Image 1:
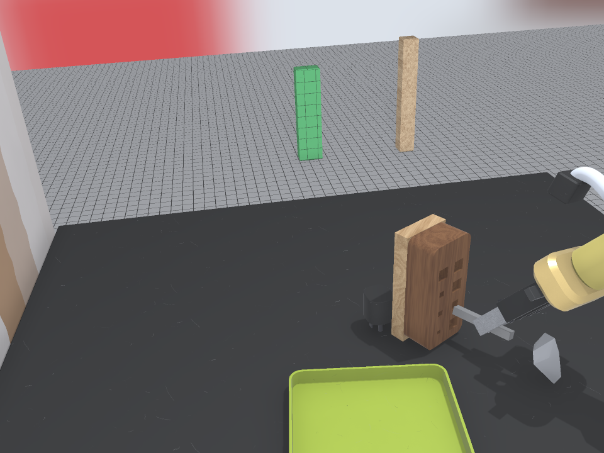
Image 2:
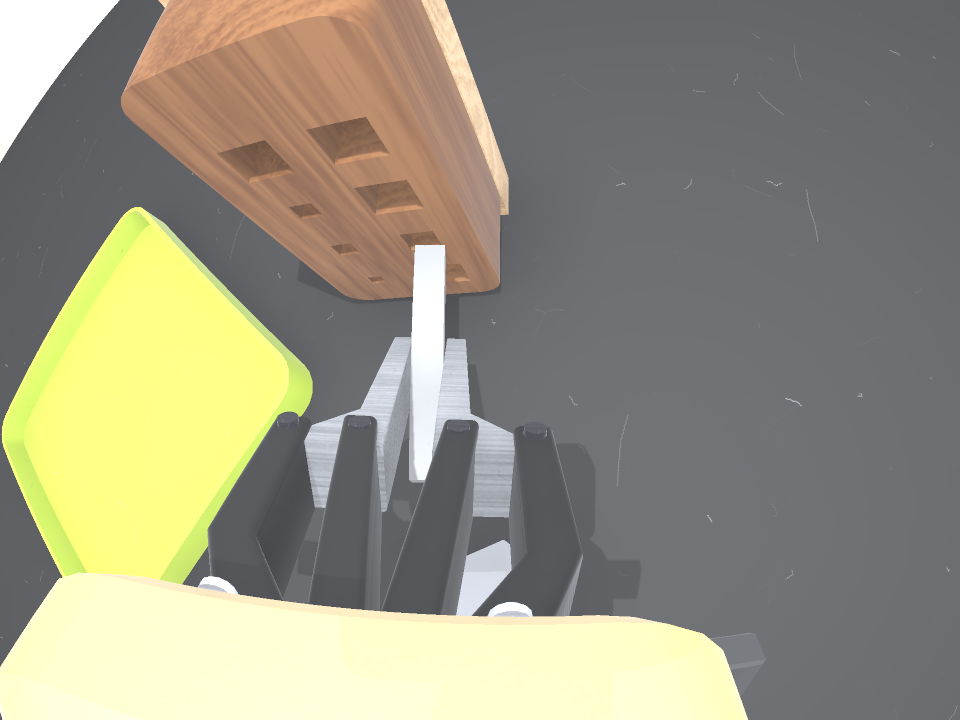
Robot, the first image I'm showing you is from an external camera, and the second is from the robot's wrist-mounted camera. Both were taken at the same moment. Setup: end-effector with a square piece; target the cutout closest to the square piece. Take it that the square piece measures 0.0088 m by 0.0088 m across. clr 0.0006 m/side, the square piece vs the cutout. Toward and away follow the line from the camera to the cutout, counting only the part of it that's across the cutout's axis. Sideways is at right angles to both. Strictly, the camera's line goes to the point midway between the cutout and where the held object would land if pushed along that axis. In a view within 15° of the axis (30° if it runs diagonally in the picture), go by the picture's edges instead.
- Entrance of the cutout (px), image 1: x=455, y=304
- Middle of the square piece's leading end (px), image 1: x=455, y=309
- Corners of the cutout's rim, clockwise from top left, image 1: x=452, y=302, x=458, y=298, x=457, y=306, x=451, y=310
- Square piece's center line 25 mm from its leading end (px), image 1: x=475, y=318
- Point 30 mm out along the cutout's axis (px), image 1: x=478, y=316
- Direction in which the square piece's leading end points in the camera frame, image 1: [-0.66, -0.30, 0.69]
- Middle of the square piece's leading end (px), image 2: x=430, y=252
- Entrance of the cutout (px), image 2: x=421, y=240
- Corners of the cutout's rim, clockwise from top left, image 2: x=399, y=234, x=432, y=231, x=442, y=246, x=410, y=249
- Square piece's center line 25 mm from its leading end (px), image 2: x=428, y=329
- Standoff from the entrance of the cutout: 0.5 mm
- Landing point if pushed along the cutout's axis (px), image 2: x=430, y=250
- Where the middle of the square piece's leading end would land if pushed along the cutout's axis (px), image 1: x=455, y=309
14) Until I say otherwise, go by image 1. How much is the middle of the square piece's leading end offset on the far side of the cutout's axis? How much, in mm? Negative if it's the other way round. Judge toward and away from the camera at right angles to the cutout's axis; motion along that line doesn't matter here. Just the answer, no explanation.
5.1
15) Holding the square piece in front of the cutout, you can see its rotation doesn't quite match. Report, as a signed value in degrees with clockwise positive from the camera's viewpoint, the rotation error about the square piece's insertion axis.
+14 degrees
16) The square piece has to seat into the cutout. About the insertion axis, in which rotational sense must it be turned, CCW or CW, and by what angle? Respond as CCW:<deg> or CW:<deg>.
CCW:14
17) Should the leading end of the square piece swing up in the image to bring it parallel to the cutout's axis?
Yes
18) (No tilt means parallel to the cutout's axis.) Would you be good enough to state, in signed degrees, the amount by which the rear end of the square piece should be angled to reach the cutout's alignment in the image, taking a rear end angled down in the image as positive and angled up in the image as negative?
+3°
